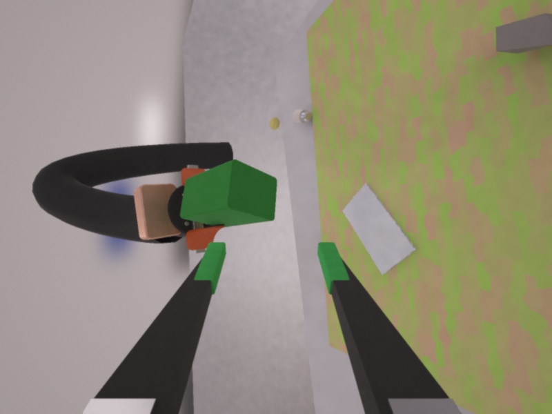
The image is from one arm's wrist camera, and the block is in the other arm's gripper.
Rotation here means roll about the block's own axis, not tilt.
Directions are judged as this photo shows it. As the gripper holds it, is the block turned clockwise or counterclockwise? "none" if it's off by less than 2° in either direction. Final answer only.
Clockwise
